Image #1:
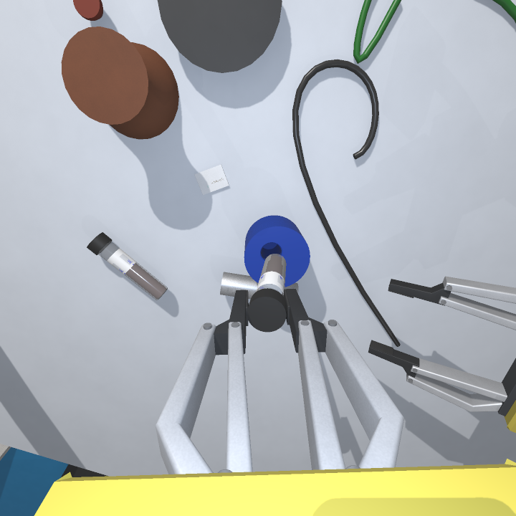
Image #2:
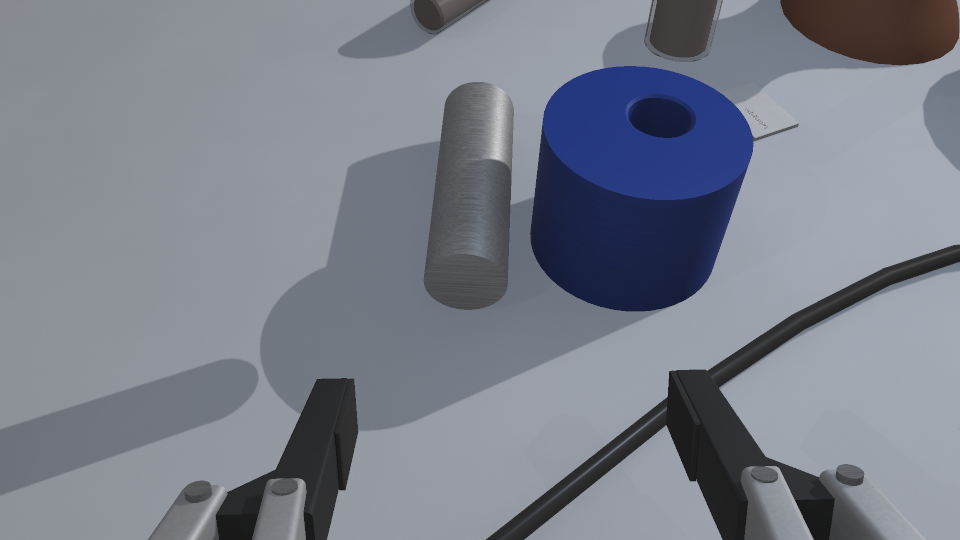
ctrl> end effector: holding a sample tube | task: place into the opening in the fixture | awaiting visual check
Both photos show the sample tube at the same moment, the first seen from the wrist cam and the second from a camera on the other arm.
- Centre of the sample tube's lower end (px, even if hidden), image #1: [275, 263]
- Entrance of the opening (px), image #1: [271, 253]
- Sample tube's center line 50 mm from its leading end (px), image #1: [271, 284]
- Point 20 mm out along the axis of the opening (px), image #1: [272, 260]
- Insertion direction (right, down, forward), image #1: [-0.02, -0.35, 0.94]
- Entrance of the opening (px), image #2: [660, 115]
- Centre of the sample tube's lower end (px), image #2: [676, 48]
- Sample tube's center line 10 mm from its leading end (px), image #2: [683, 17]
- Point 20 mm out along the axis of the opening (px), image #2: [672, 64]
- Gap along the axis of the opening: 27.5 mm
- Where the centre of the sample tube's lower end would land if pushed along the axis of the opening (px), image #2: [659, 118]
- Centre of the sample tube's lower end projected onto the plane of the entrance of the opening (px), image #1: [273, 253]

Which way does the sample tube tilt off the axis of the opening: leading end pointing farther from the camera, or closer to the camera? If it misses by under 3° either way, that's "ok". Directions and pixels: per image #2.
Closer

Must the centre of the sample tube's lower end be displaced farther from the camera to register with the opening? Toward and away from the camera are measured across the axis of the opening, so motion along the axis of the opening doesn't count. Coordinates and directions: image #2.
Yes

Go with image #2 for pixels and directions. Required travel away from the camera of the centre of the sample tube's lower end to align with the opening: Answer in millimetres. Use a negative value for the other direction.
+2.1

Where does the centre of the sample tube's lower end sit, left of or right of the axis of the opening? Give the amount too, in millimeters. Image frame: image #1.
Right, 1.7 mm

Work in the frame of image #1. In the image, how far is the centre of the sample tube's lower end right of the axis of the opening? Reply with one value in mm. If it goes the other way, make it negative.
+1.7
